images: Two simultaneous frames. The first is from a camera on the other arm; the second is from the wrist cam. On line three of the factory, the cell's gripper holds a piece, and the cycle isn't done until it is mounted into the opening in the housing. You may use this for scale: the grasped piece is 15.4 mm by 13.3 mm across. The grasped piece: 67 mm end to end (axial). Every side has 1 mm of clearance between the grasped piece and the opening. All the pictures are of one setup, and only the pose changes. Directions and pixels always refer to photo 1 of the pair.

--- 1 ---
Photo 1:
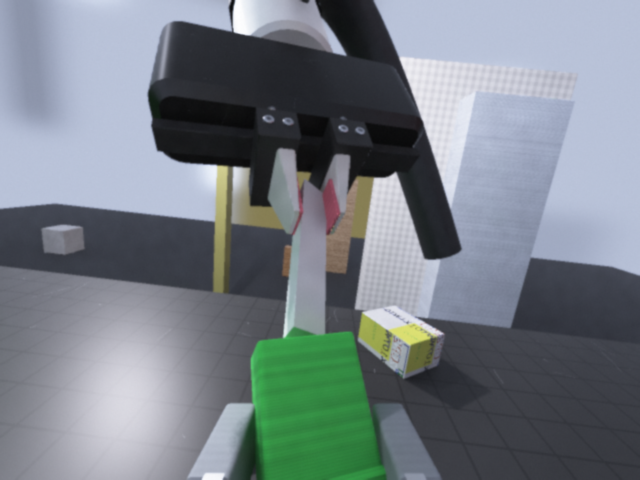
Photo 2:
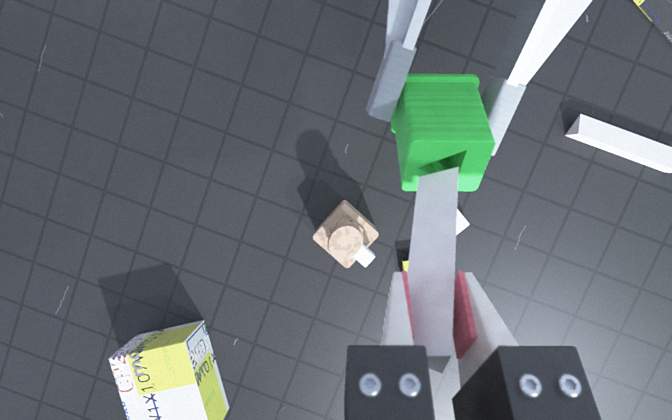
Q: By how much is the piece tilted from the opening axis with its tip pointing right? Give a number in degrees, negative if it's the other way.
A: -11
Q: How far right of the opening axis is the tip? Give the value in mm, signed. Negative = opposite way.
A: 1.1
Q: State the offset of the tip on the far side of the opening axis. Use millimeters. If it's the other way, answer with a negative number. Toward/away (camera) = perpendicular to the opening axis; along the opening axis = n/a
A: 2.2
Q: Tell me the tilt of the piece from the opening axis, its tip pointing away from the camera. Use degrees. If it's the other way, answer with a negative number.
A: -3

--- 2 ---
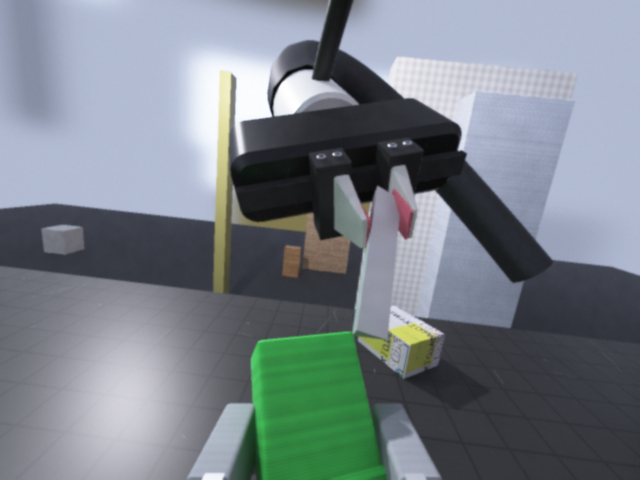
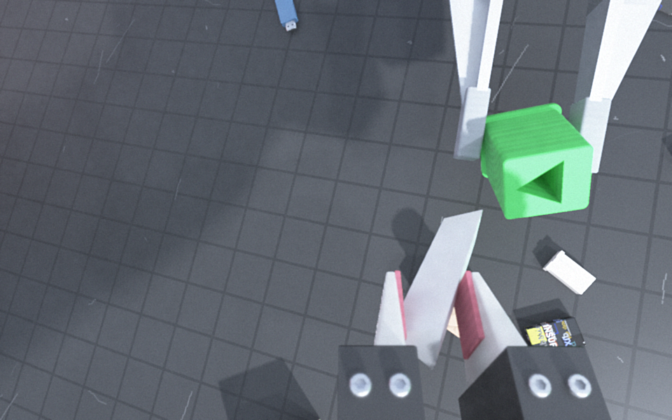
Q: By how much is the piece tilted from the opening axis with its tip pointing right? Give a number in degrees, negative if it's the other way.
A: -21
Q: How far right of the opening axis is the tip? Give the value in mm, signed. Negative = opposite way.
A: 24.4
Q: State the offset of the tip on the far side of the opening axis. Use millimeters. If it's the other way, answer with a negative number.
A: 19.9
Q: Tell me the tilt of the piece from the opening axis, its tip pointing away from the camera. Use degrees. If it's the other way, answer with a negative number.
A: 3
